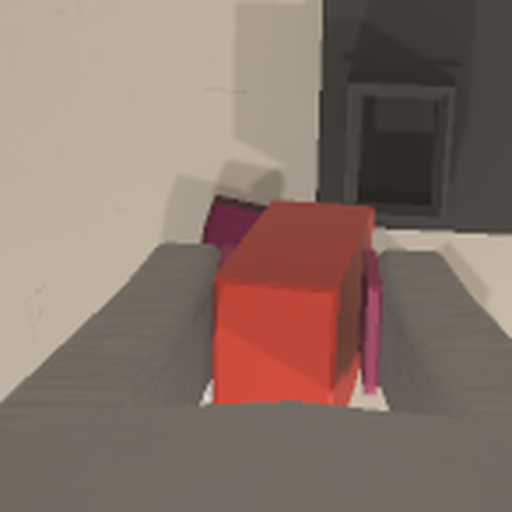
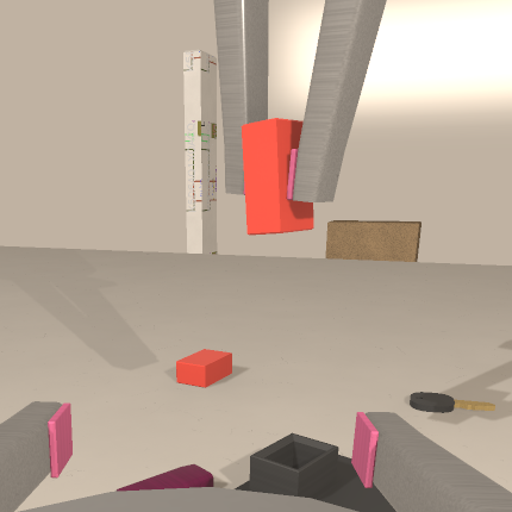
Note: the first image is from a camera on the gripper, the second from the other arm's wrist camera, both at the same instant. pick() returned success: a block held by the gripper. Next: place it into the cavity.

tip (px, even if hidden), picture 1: [321, 274]
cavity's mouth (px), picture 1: [397, 153]
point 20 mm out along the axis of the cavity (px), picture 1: [396, 175]
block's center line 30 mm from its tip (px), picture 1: [281, 353]
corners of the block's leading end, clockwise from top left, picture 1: [277, 202], [370, 209], [363, 343], [274, 335]
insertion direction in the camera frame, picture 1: [0.10, -0.30, 0.95]
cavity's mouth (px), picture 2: [295, 450]
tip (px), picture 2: [281, 232]
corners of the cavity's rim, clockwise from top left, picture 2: [261, 454], [294, 436], [327, 446], [296, 466]
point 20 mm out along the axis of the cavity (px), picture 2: [297, 403]
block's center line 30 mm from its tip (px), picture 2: [277, 141]
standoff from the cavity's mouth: 82.8 mm
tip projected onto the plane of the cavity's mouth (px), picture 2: [273, 443]
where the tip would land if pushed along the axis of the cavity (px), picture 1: [347, 150]
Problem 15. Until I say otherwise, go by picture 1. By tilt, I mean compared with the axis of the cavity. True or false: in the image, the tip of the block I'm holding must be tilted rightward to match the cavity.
False
